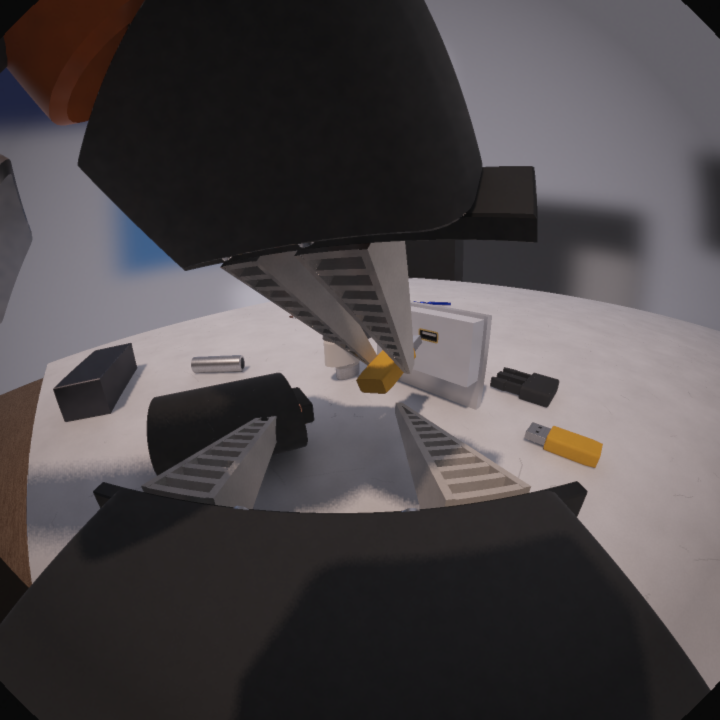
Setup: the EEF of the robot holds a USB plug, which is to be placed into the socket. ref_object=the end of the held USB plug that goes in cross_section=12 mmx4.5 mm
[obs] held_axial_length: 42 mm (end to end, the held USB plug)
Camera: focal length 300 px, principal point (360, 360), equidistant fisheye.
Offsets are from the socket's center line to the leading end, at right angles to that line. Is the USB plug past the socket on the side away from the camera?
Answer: No
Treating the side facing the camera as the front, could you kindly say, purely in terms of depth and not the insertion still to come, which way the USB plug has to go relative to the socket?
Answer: Toward the back
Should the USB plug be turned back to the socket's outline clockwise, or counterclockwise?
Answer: clockwise
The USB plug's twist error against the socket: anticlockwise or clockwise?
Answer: The twist error is anticlockwise.
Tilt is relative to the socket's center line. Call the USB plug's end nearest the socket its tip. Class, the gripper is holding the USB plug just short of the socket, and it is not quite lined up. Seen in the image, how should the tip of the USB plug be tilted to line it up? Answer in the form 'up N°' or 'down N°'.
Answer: down 20°
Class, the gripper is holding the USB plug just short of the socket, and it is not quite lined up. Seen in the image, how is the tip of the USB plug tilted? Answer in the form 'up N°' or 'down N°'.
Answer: up 20°
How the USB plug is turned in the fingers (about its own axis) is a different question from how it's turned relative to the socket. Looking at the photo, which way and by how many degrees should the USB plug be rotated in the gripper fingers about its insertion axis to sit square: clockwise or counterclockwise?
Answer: clockwise, 11°
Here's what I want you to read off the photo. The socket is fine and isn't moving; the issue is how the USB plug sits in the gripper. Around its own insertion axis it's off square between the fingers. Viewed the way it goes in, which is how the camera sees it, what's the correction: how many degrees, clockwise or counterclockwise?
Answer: 11 degrees clockwise
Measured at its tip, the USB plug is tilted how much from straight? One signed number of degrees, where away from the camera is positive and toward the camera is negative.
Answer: +7°
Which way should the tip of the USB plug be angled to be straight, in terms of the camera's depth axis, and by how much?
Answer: Toward the camera, 7°
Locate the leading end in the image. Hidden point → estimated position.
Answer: (411, 339)
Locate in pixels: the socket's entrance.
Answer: (428, 335)
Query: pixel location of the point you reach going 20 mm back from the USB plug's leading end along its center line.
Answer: (394, 359)
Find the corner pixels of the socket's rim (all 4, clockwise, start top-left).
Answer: (419, 329), (437, 333), (436, 342), (419, 337)
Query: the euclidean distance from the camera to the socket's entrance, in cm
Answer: 17.5 cm
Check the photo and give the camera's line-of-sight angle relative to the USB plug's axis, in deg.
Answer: 39
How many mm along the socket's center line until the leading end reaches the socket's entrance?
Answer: 18 mm
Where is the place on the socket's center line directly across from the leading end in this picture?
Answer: (408, 341)
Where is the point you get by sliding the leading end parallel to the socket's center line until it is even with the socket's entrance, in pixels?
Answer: (431, 333)
